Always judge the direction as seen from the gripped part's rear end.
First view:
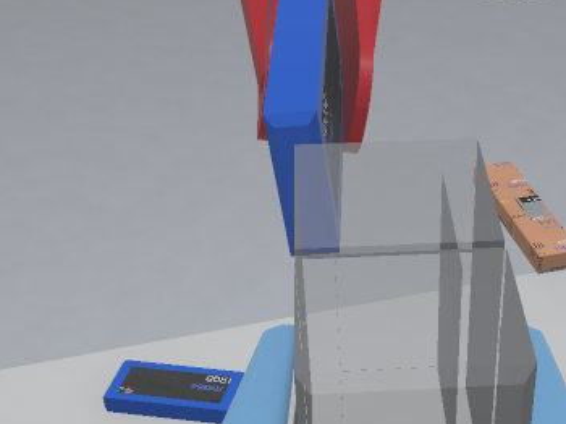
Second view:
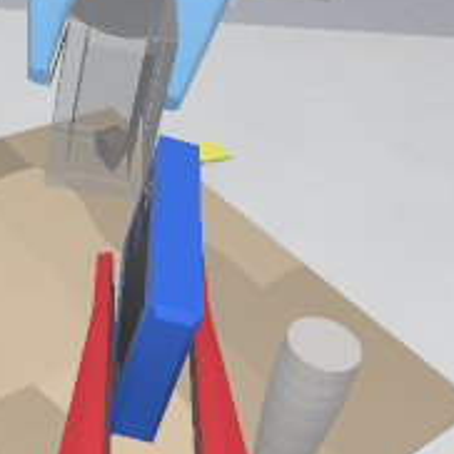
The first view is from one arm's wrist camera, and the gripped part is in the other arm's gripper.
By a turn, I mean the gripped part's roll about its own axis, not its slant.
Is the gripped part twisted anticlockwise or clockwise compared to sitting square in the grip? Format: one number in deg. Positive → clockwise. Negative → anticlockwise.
17
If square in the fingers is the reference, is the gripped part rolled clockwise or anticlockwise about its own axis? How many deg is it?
17° clockwise
